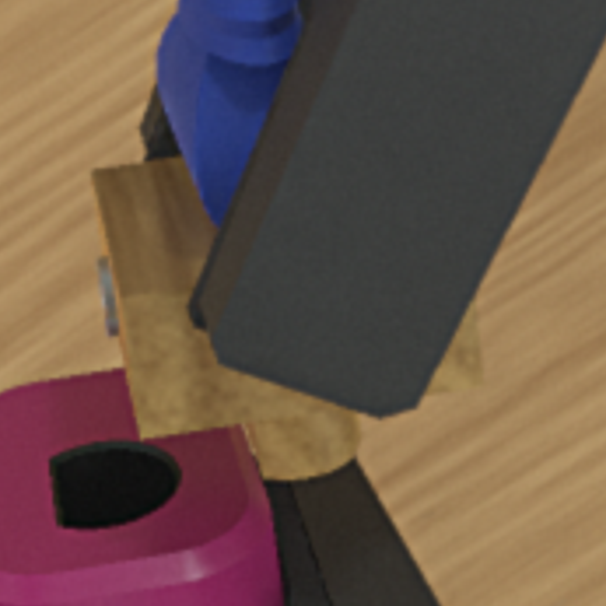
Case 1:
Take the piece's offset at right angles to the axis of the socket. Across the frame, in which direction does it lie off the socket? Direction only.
right
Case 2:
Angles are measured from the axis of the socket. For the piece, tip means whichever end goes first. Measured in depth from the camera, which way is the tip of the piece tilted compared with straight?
Toward the camera
